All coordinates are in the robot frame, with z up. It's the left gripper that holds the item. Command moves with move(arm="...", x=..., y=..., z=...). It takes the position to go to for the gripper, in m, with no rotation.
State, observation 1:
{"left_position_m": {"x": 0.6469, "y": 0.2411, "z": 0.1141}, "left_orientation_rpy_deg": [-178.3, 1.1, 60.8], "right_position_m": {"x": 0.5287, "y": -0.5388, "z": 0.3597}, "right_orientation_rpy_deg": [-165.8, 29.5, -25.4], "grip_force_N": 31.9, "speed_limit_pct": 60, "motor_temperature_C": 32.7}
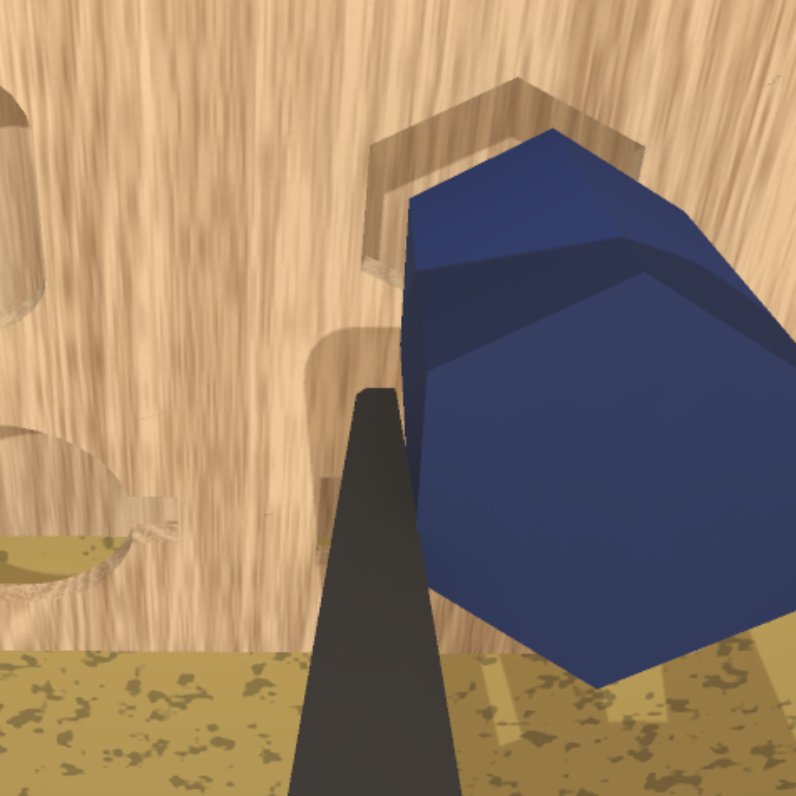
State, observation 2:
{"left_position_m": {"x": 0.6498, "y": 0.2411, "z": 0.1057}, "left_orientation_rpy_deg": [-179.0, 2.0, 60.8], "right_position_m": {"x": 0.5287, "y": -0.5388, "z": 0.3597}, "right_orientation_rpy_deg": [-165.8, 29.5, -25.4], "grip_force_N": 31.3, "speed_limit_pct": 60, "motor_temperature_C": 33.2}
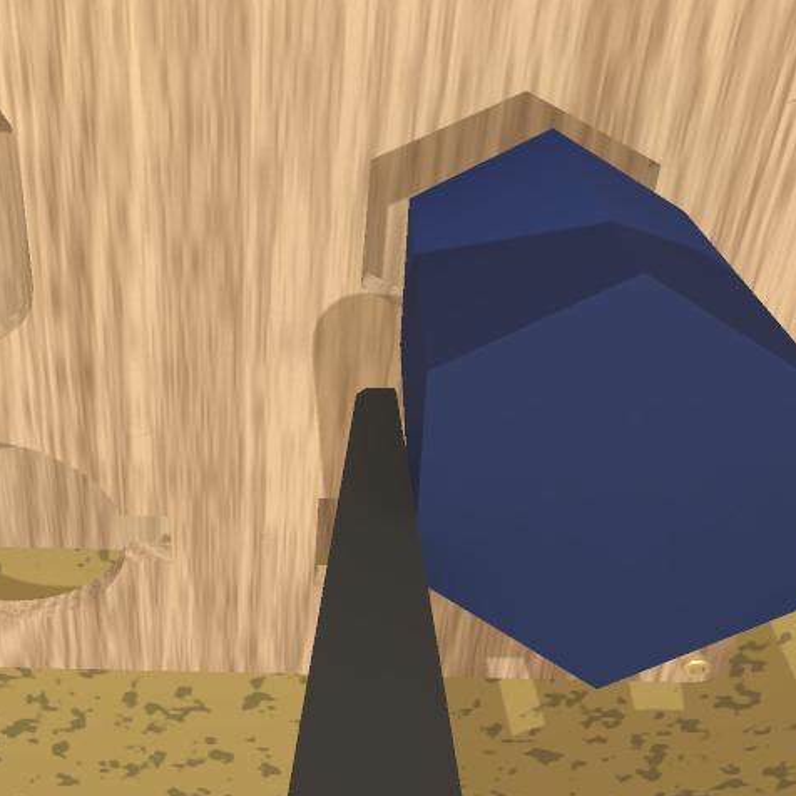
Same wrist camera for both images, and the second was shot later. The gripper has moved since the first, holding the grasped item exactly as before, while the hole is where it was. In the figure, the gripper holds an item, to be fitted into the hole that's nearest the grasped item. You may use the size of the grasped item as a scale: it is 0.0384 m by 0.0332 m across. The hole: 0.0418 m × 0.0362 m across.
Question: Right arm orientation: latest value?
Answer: [-165.8, 29.5, -25.4]
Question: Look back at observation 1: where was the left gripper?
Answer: {"x": 0.6469, "y": 0.2411, "z": 0.1141}
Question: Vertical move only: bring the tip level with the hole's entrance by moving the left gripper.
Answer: move(arm="left", x=0.6498, y=0.2411, z=0.0958)
